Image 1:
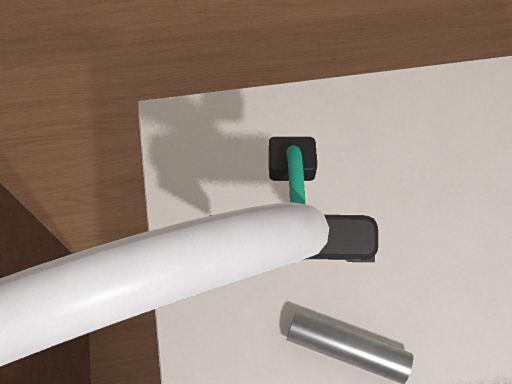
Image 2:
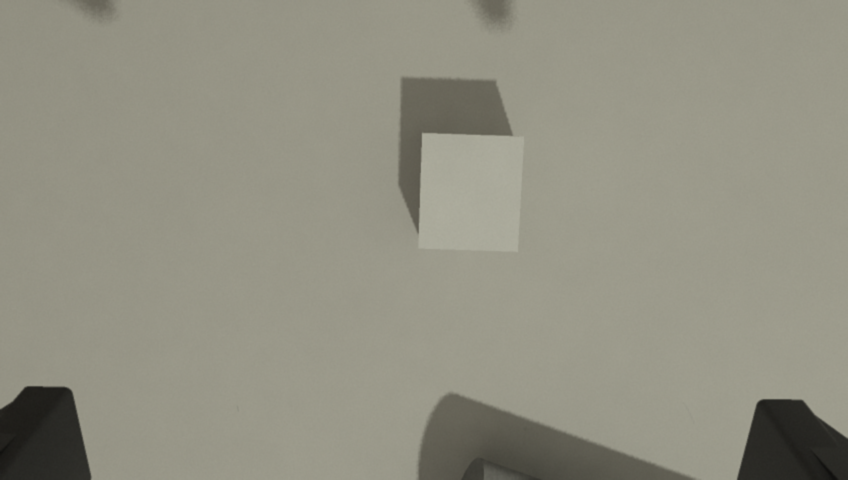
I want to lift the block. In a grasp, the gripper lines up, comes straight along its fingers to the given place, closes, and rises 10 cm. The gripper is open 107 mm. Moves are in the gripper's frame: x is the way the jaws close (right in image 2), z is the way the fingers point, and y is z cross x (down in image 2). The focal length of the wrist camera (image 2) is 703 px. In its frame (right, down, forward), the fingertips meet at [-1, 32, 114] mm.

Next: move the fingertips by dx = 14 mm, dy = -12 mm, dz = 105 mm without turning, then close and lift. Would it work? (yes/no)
no

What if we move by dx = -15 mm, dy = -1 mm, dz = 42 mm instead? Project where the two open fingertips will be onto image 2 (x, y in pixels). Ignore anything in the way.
[98, 298] and [593, 307]

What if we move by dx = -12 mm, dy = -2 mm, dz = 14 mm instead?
[51, 369] and [648, 380]

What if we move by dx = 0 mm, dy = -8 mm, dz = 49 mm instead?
[175, 259] and [659, 268]

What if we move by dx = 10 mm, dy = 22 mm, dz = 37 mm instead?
[220, 402] and [699, 410]
